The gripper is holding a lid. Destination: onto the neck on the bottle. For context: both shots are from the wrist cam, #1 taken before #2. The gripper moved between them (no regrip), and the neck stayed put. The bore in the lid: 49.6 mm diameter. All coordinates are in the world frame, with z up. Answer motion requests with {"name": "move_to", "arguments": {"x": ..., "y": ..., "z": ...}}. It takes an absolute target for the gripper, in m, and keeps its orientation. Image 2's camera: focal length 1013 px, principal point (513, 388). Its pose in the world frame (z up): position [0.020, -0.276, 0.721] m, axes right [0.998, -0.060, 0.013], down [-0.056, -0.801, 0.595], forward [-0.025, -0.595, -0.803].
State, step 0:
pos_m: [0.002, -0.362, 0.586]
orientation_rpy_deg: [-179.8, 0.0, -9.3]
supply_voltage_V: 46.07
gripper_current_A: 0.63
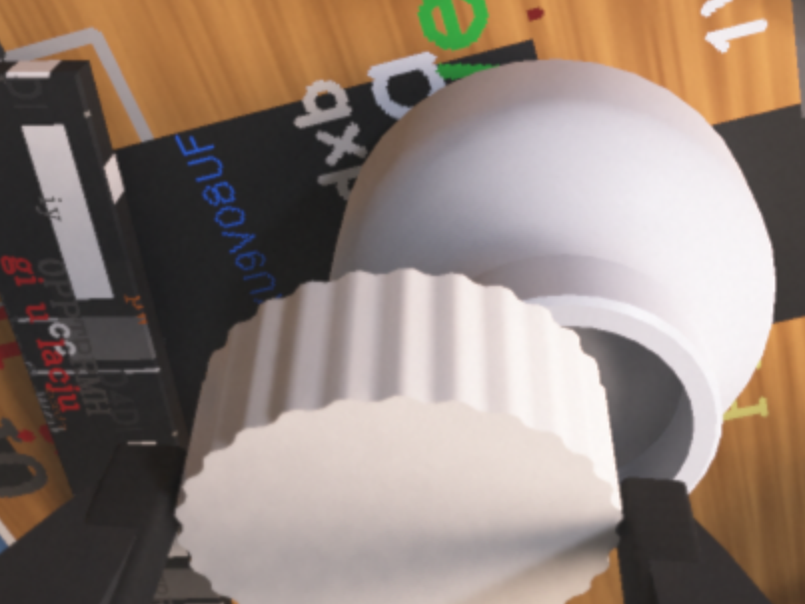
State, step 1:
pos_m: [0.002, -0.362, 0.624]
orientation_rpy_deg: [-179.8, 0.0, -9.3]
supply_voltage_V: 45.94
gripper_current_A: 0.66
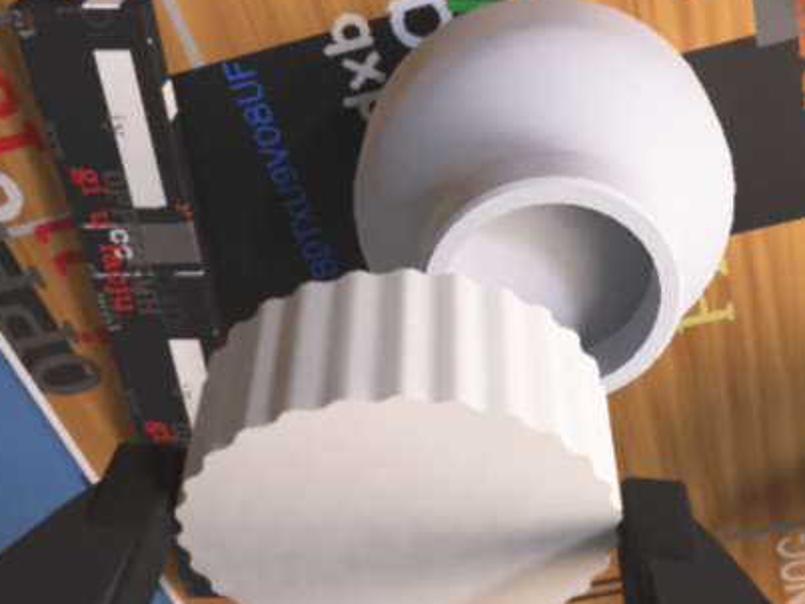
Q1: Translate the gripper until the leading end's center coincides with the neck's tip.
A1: {"name": "move_to", "arguments": {"x": 0.023, "y": -0.374, "z": 0.577}}
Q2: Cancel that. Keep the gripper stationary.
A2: {"name": "move_to", "arguments": {"x": 0.002, "y": -0.362, "z": 0.624}}
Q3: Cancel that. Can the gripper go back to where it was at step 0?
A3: {"name": "move_to", "arguments": {"x": 0.002, "y": -0.362, "z": 0.586}}
